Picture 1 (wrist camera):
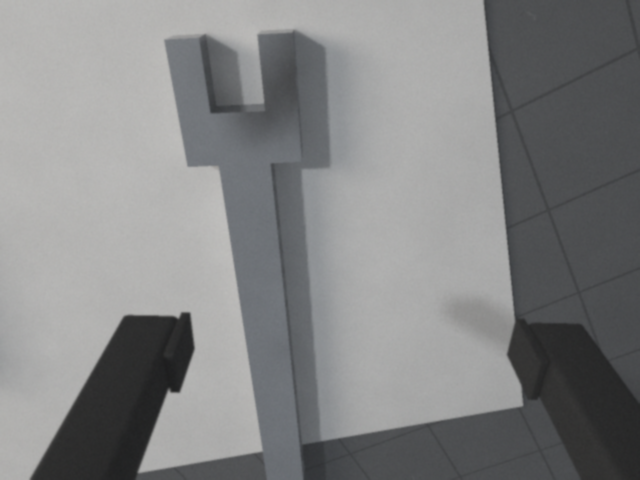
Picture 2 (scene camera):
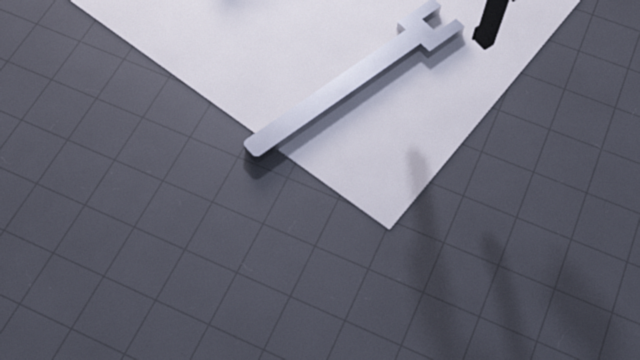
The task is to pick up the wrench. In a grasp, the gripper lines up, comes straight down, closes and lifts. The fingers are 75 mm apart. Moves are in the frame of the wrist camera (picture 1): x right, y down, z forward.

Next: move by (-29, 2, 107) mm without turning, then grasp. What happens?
It's held firmly, and lifts cleanly.

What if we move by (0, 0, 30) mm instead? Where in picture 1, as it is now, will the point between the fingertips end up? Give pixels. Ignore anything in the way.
(345, 314)

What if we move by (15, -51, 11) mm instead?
(407, 126)

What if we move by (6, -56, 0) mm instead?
(378, 95)

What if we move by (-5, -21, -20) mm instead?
(332, 245)

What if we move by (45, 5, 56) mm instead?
(471, 316)

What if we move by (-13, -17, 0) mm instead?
(297, 262)

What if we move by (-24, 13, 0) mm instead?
(250, 387)
